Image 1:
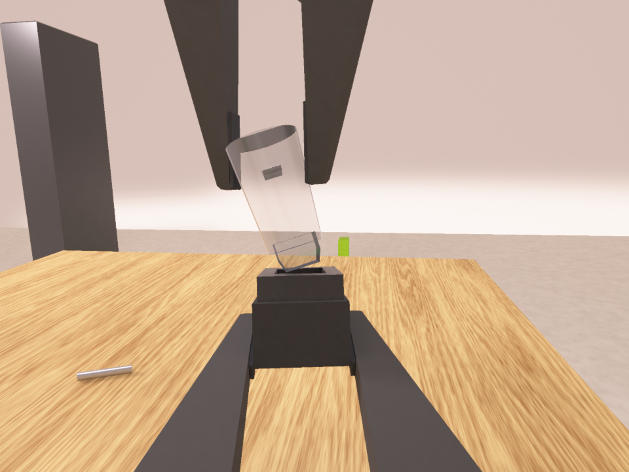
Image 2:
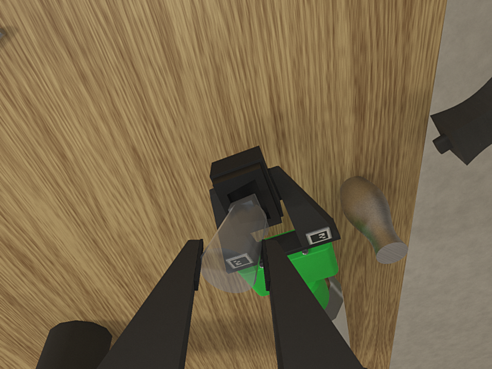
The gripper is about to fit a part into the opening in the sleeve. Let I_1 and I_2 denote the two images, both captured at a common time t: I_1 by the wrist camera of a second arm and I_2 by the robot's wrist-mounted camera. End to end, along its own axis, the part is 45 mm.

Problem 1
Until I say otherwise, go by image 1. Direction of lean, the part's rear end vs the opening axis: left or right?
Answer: left

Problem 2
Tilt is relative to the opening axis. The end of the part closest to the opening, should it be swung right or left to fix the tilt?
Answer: It should be swung left.

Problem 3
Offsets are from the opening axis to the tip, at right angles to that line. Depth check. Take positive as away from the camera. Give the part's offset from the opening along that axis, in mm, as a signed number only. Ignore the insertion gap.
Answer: -2

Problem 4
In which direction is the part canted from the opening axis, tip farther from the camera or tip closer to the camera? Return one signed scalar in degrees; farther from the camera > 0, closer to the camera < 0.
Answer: 0

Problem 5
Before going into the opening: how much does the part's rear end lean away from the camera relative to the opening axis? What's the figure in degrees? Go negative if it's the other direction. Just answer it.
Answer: 0

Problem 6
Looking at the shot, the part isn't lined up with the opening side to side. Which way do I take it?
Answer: Left

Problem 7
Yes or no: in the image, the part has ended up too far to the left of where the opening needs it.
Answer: No
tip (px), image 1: (302, 265)
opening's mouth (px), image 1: (300, 270)
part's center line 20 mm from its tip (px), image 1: (284, 209)
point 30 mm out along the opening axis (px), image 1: (297, 183)
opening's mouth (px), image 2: (248, 204)
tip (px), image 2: (251, 209)
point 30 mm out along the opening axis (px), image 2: (250, 238)
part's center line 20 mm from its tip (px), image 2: (241, 233)
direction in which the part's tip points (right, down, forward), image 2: [0.25, -0.51, 0.82]
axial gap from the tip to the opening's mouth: 2 mm
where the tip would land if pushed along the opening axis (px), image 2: (251, 207)
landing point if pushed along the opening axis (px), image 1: (302, 271)
